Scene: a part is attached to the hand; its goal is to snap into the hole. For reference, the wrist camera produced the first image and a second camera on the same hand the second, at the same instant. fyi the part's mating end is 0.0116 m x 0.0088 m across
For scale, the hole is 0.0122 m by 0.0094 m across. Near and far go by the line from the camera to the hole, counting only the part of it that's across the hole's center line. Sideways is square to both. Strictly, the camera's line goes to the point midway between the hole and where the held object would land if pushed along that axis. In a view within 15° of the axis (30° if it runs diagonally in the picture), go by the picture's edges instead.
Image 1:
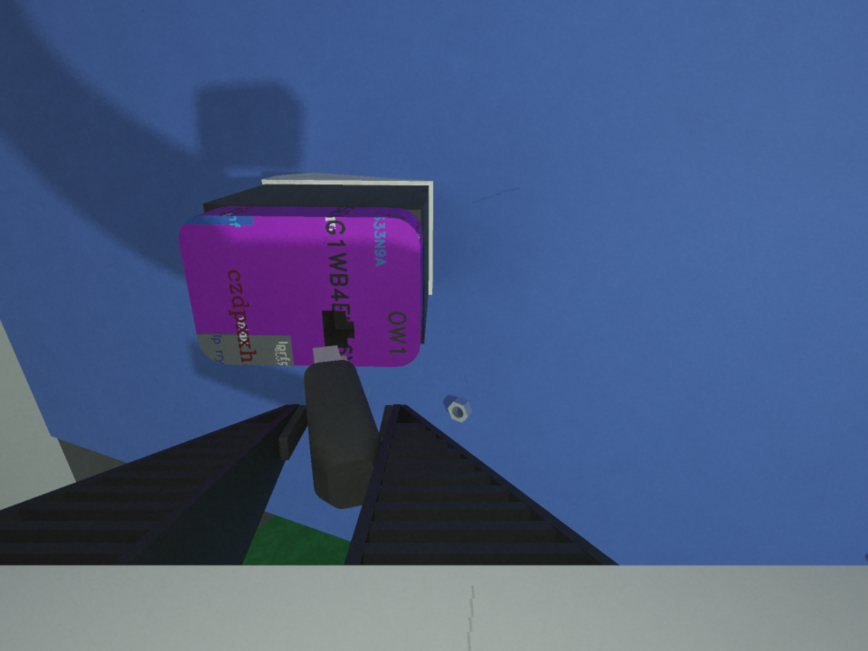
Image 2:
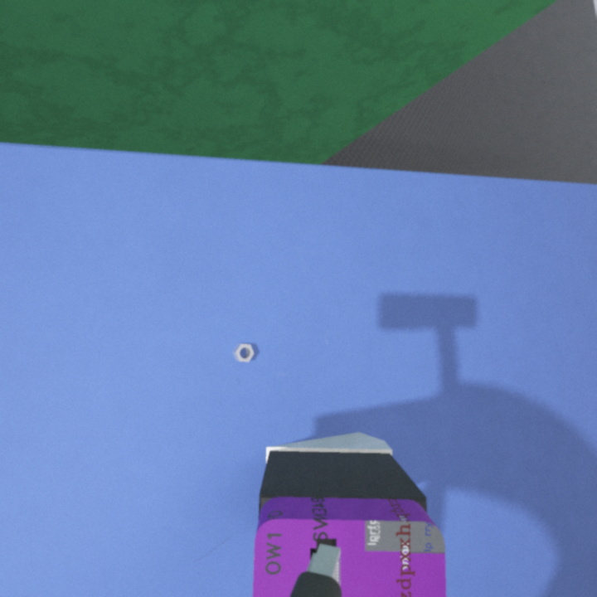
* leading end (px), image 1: (326, 365)
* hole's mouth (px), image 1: (335, 329)
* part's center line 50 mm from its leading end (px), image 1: (348, 467)
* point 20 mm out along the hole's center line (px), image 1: (319, 359)
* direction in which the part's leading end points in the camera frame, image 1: [-0.28, -0.30, 0.91]
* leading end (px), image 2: (330, 564)
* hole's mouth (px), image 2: (326, 556)
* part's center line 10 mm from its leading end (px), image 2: (323, 587)
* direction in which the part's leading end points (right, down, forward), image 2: [0.29, 0.05, 0.96]
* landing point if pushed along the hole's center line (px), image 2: (326, 540)
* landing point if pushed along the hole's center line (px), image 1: (336, 345)
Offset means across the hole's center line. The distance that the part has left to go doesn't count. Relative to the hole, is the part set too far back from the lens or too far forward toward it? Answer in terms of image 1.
Too far back from the lens, 5 mm.
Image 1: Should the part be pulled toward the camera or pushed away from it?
pulled
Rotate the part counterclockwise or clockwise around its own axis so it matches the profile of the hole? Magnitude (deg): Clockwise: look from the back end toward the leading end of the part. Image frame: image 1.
0°
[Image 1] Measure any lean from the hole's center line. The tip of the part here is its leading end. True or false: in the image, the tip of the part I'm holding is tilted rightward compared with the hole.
False
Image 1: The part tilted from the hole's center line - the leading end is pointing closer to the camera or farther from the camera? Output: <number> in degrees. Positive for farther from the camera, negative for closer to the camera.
12
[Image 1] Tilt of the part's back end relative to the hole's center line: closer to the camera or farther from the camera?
closer
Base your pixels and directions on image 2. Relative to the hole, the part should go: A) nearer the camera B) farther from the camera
B
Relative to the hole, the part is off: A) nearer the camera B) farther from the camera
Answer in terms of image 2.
A
